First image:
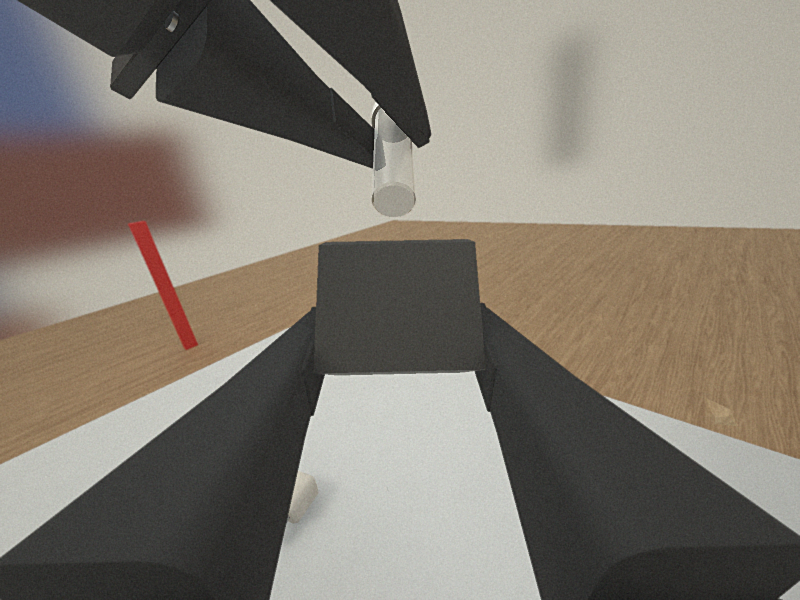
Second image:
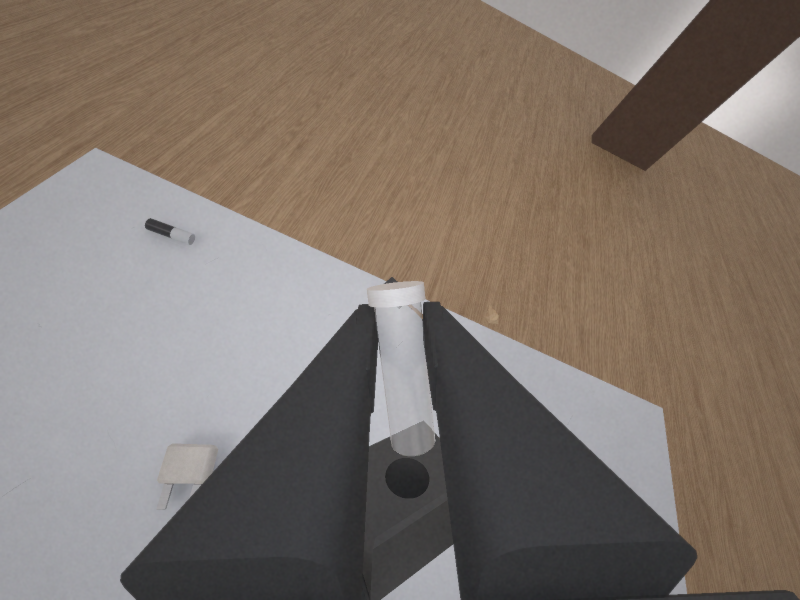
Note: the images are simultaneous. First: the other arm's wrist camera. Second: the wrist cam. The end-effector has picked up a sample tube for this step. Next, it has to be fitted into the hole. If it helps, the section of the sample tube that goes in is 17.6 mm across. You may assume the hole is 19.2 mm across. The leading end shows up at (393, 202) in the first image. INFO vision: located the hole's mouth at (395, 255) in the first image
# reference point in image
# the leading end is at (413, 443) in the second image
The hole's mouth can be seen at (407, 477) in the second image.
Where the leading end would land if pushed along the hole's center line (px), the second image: (409, 480)
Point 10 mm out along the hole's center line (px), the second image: (409, 460)
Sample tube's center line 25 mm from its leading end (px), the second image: (406, 384)

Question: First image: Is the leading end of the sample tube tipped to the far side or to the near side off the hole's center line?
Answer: Near side
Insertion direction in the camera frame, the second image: [-0.07, 0.90, 0.43]
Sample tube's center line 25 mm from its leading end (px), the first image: (393, 163)

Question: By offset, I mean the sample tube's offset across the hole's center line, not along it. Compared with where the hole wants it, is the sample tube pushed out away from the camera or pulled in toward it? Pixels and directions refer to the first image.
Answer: Pulled in
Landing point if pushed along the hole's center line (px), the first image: (394, 253)
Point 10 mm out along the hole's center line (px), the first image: (394, 231)
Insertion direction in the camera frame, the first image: [0.02, 0.97, -0.24]

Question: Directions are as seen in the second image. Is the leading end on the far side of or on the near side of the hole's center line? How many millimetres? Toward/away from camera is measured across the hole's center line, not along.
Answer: 1.4 mm to the near side

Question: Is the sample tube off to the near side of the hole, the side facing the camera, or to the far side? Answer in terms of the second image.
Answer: near
